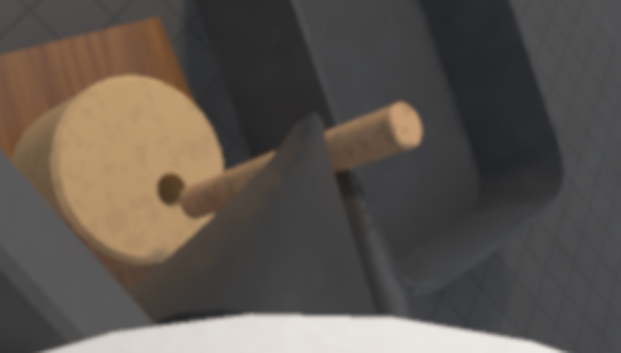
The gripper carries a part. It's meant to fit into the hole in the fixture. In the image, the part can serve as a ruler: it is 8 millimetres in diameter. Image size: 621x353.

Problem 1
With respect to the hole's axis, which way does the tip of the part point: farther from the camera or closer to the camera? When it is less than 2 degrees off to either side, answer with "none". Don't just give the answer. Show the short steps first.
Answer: If it were straight, the part would be seen about 33° from end-on
It's seen about 34° from end-on
Its back end leans 34 - 33 = 1° farther from the camera, so its tip points closer to the camera
=> none

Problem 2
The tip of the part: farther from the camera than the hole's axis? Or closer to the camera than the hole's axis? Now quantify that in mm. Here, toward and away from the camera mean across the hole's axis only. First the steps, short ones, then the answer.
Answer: Tip at (193, 202), hole at (171, 189)
Gap along the axis ≈ 12.7 mm
Pushed straight in, it lands at (165, 210)
Its miss has a component of 11.0 px closer to the camera
Scale that way ≈ 3.51 px/mm
Offset = 11.0 / 3.51 = 3.1 mm
=> 3.1 mm closer

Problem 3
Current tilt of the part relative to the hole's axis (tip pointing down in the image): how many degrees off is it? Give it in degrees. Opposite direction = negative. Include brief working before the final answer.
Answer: Tip at (193, 202)
50 mm back along its center line: (336, 150)
If it were straight, that would be at (335, 163)
The difference has a component of 12.6 px up in the image
At about 5.35 px/mm, that's 12.6 / 5.35 = 2.4 mm
Its back end leans asin(2.4 / 50) = 3° that way, so its tip points down in the image
=> 3
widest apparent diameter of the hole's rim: 34 px
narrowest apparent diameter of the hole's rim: 30 px
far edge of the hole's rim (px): (185, 185)
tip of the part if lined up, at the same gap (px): (198, 181)
